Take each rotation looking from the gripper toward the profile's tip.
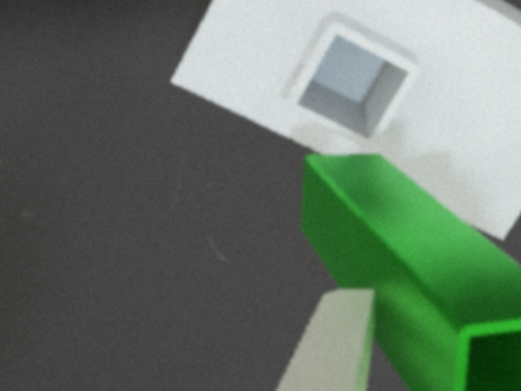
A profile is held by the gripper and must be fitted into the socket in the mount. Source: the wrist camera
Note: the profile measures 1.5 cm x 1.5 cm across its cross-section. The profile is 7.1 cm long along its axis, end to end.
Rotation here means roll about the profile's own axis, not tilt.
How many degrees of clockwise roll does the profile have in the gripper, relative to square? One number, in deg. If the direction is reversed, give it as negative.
5
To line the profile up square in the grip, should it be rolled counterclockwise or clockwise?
Counterclockwise
